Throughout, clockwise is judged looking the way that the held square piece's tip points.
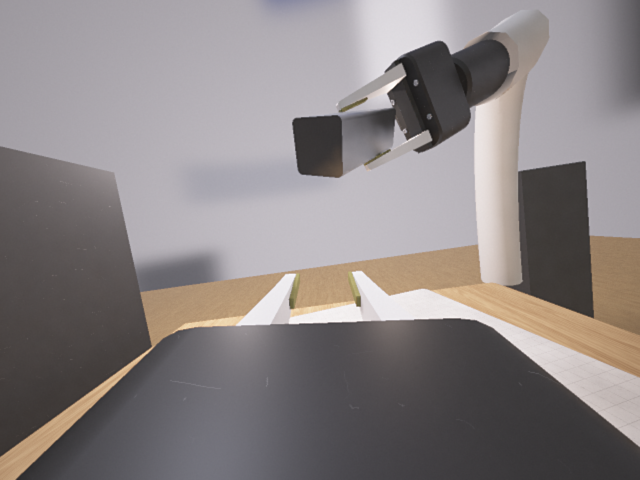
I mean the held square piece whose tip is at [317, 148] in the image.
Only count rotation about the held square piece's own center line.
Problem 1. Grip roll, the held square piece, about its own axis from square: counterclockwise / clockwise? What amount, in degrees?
29.3 deg counterclockwise
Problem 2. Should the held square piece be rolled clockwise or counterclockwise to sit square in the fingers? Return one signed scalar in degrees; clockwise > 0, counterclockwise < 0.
29.3
